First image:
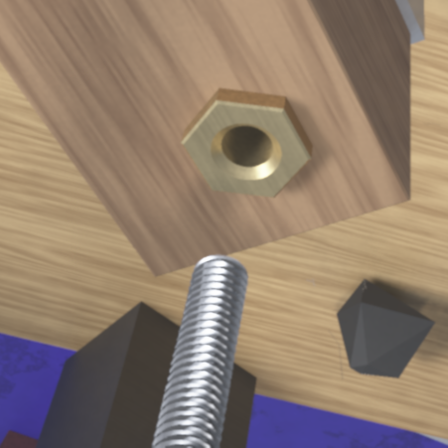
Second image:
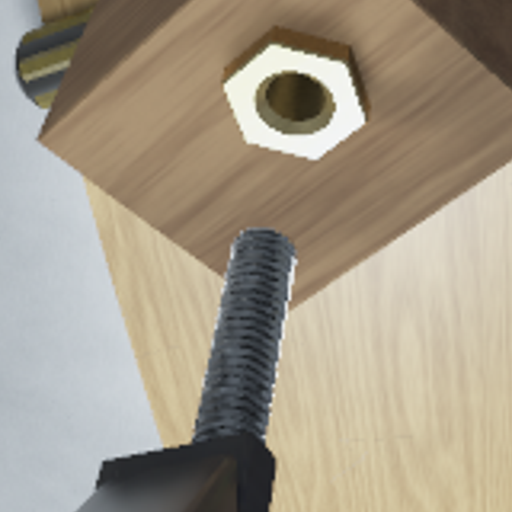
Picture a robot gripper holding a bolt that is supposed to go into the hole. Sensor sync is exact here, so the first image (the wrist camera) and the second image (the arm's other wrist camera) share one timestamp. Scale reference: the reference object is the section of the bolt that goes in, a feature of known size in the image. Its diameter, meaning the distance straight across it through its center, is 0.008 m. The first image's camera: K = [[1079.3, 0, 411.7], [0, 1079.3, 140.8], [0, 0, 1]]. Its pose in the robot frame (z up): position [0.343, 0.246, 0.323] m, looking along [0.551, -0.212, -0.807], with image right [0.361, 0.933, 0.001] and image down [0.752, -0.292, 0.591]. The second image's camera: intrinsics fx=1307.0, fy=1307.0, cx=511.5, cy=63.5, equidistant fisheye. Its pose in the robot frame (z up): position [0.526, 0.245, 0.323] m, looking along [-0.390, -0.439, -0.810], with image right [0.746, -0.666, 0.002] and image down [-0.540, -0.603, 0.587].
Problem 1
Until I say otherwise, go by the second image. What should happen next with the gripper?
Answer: It's lined up and straight, so push it straight in.

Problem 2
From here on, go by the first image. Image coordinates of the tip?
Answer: [221, 273]

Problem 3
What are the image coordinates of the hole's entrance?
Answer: [246, 152]

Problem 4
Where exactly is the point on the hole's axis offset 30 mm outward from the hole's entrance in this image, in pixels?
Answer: [219, 280]

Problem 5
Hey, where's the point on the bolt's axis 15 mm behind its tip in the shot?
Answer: [204, 353]

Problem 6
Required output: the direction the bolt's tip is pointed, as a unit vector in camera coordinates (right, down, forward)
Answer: [0.00, -0.59, 0.80]

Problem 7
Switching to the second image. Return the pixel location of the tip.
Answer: [265, 248]

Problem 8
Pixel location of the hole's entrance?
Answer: [294, 104]

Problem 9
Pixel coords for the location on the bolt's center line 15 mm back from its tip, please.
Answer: [247, 340]

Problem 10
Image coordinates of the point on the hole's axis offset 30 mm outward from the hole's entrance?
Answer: [263, 256]

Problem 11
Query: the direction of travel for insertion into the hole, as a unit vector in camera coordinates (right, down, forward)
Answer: [0.00, -0.59, 0.81]

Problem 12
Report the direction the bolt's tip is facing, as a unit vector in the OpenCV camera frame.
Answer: [-0.01, -0.59, 0.81]

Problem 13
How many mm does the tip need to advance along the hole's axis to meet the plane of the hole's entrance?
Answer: 28.6 mm

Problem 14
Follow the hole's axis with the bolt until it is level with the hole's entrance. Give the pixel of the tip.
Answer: [294, 104]

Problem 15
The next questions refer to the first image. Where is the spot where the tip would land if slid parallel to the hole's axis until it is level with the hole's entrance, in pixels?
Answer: [246, 152]
